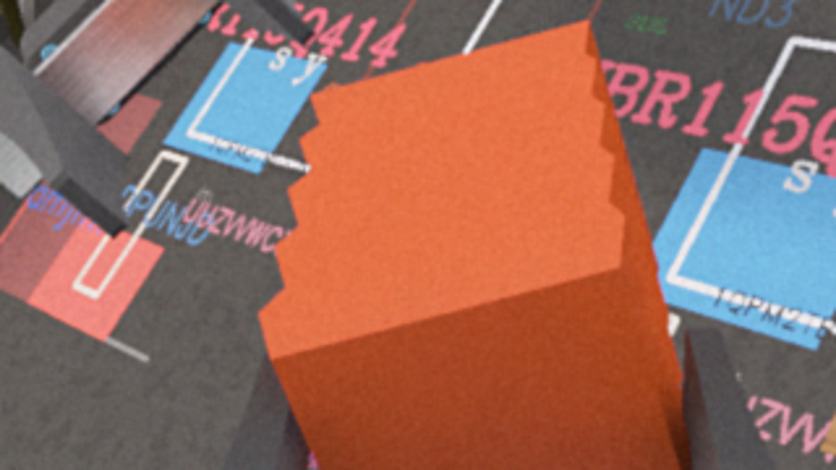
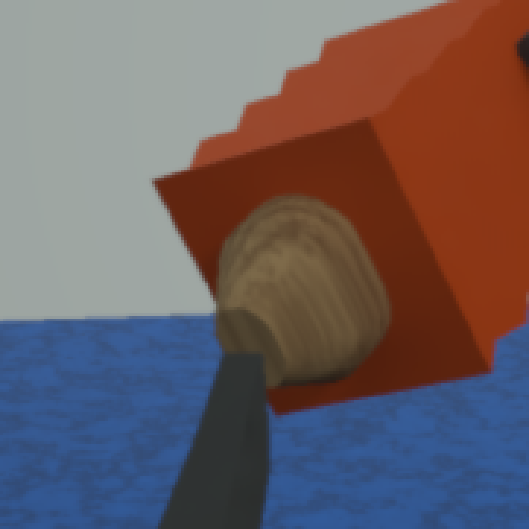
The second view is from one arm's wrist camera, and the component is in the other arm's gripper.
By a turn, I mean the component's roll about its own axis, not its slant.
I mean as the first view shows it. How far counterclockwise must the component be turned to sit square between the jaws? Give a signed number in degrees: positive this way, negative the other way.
-16

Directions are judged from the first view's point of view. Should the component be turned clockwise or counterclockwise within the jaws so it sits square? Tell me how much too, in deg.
16 degrees clockwise
